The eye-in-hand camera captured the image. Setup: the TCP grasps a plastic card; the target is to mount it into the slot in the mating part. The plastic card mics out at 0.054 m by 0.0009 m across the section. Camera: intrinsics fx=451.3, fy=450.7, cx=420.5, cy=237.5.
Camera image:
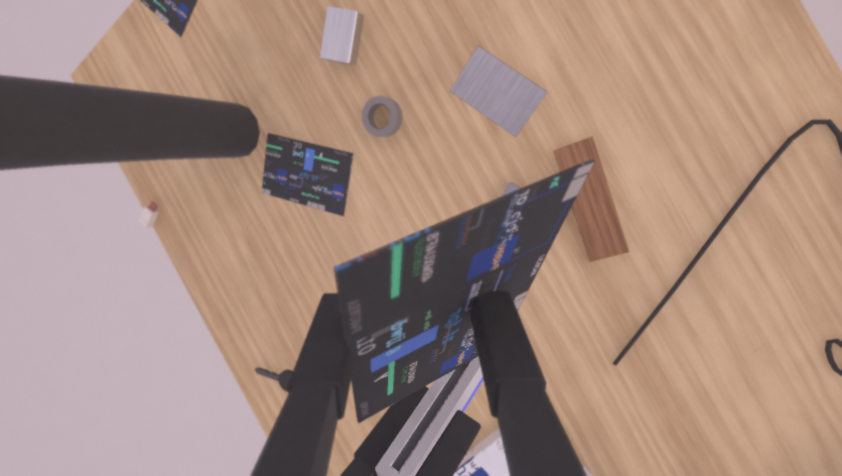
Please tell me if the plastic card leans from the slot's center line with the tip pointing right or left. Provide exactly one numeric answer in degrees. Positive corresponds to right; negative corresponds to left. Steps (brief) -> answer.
Tip at (433, 380)
50 mm back along its center line: (453, 306)
If it were straight, that would be at (442, 308)
The difference has a component of 10.2 px right
At about 4.26 px/mm, that's 10.2 / 4.26 = 2.4 mm
Its rear end leans asin(2.4 / 50) = 3° that way, so its tip points left
Answer: -3
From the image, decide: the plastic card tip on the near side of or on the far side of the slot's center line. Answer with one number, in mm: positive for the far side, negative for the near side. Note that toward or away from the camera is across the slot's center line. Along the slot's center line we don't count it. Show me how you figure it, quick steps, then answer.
Tip at (433, 380), slot at (446, 390)
Gap along the axis ≈ 1.8 mm
Pushed straight in, it lands at (433, 381)
Its miss has a component of 6.0 px to the far side
Scale that way ≈ 3.05 px/mm
Offset = 6.0 / 3.05 = 2.0 mm
Answer: 2.0
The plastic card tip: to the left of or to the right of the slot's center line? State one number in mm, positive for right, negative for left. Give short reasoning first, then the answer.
Tip at (433, 380), slot at (446, 390)
Gap along the axis ≈ 1.8 mm
Pushed straight in, it lands at (433, 381)
Its miss has a component of 14.2 px left
Scale that way ≈ 3.08 px/mm
Offset = 14.2 / 3.08 = 4.6 mm
Answer: -4.6
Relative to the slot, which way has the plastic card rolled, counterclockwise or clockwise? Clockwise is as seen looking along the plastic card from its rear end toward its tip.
Clockwise
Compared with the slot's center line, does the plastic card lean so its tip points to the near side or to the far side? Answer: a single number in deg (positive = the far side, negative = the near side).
-1
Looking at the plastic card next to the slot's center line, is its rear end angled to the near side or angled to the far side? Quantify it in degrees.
Far side, 1°
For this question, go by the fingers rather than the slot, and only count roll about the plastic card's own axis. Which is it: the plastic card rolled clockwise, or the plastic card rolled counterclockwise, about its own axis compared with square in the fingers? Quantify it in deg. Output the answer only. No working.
Counterclockwise, 29°
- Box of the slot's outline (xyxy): [391, 323, 492, 471]
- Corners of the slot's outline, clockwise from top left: (485, 323), (492, 327), (398, 471), (391, 465)
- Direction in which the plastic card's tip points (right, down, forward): [-0.07, 0.60, 0.80]
